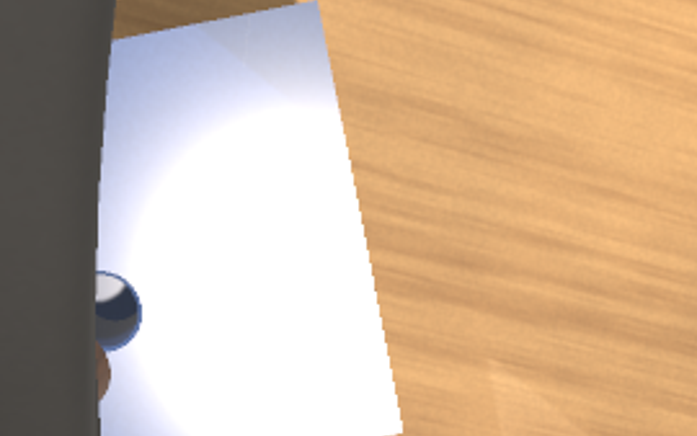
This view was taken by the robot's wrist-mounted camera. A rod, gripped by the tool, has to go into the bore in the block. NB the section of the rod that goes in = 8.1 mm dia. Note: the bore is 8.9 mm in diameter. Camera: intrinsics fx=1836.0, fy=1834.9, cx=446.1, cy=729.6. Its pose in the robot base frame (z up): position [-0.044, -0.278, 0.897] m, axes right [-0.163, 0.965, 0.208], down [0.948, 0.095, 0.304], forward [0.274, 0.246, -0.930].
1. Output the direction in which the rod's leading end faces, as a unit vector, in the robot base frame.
[-0.10, 0.19, -0.98]

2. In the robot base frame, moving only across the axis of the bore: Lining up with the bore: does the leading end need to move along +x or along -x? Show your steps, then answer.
Move right ≈ -0.1 mm, along [-0.17, 0.98, 0.09]
Move toward the bottom of the picture ≈ 0.7 mm, along [0.99, 0.17, -0.02]
x: -0.1 × -0.17 + 0.7 × 0.99 = 0.7 mm
So: +x

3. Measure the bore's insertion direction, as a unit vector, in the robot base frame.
[-0.03, 0.09, -1.00]

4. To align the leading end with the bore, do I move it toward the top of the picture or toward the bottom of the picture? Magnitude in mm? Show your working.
Leading end at (69, 369), bore at (102, 311)
Gap along the axis ≈ 55.6 mm
Pushed straight in, it lands at (102, 306)
Its miss has a component of 5.5 px toward the top of the picture
Scale that way ≈ 8.23 px/mm
Offset = 5.5 / 8.23 = 0.7 mm
So: 0.7 mm down

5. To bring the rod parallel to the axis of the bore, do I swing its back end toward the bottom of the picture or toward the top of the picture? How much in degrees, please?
Unclear from this view: somewhere between 67° up and 7° down. I'd look again from closer, or from another side.
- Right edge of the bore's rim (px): (138, 311)
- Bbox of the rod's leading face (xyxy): [36, 335, 103, 402]
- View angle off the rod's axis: 16°
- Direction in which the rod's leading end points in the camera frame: [-0.01, -0.38, 0.93]
